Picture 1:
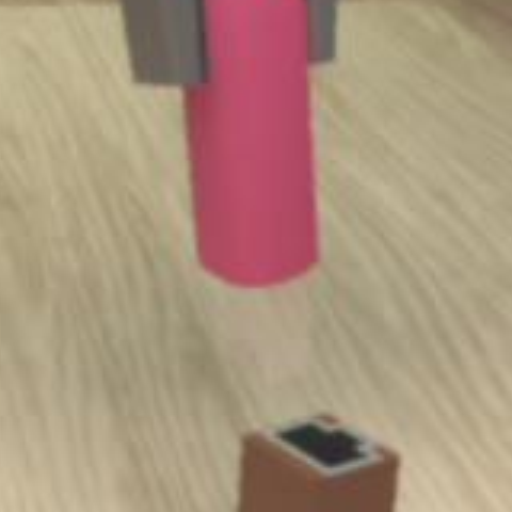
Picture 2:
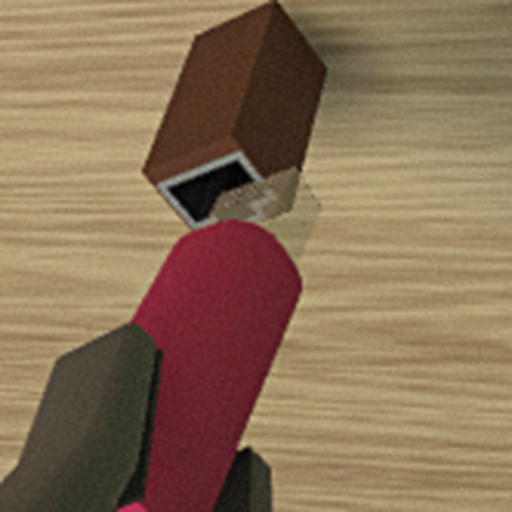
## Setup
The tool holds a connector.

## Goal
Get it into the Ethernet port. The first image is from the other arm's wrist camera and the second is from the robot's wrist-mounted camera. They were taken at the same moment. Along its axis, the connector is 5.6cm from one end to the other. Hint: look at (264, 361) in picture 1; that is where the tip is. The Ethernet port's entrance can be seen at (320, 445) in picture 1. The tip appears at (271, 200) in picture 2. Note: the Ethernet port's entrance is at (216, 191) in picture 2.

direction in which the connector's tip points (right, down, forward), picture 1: [0.13, 0.87, 0.48]
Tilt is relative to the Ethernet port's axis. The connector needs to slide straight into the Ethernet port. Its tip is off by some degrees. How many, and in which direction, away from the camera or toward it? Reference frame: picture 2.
6 degrees, away from the camera.
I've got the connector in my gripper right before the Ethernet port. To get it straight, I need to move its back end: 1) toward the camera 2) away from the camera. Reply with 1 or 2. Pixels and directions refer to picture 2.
2
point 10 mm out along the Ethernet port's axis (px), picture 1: (326, 376)
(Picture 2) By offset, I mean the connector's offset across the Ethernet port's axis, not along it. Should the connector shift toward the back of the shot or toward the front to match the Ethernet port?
Toward the back
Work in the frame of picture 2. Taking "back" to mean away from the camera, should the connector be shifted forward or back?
back
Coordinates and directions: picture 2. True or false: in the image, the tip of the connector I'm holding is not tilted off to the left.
True
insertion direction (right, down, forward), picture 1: [-0.01, 0.91, 0.41]
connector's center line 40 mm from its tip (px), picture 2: (165, 416)
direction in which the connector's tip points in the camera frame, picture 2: [0.25, -0.51, 0.82]
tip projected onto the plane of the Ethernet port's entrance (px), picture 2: (282, 159)
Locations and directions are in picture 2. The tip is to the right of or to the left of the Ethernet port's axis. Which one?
right
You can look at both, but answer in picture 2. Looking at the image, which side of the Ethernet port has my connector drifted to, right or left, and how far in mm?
Right, 7.2 mm
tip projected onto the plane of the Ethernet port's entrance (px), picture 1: (261, 414)
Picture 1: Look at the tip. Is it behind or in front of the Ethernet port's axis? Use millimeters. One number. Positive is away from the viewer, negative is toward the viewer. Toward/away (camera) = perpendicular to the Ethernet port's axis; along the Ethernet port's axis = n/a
8.2
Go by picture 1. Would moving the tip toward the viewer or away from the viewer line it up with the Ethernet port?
toward
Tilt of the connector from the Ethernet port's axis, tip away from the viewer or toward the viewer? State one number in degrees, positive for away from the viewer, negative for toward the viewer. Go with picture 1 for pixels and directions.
6
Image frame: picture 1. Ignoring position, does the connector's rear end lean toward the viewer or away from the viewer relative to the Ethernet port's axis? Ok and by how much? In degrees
toward, 6°
